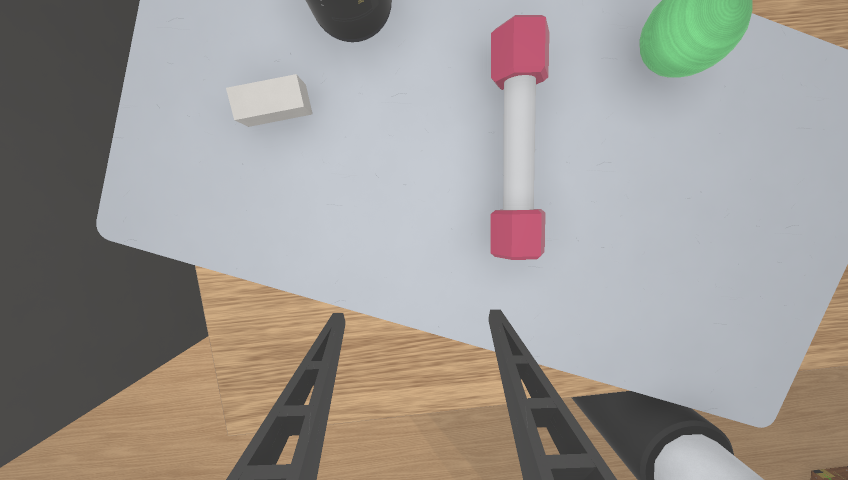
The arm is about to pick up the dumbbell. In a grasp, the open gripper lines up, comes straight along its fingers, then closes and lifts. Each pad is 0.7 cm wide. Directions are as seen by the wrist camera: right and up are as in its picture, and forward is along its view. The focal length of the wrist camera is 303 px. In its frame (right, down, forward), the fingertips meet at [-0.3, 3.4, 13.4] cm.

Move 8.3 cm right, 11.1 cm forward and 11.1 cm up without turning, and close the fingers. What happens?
It's held firmly, and lifts cleanly.

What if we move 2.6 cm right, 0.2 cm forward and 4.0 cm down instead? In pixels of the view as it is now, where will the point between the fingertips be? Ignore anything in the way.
[475, 404]

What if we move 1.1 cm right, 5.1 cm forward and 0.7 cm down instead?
[437, 306]

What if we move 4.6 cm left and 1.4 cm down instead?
[313, 347]

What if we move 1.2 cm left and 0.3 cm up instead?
[389, 309]

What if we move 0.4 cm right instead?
[425, 316]

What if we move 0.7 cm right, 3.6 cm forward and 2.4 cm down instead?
[431, 342]

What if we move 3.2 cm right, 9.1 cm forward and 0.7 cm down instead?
[463, 294]

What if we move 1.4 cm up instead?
[417, 283]
